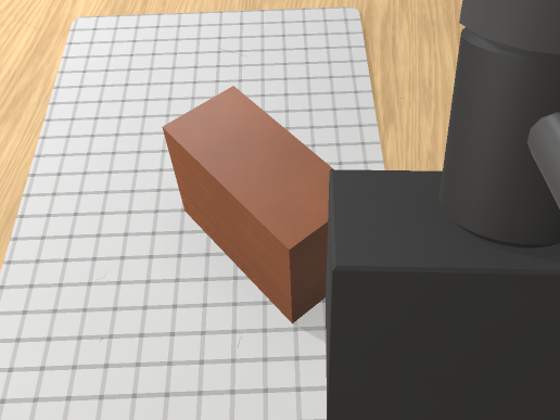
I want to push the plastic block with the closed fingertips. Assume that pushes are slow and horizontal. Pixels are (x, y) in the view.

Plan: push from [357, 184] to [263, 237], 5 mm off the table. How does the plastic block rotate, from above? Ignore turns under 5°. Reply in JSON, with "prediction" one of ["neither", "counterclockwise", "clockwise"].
{"prediction": "neither"}
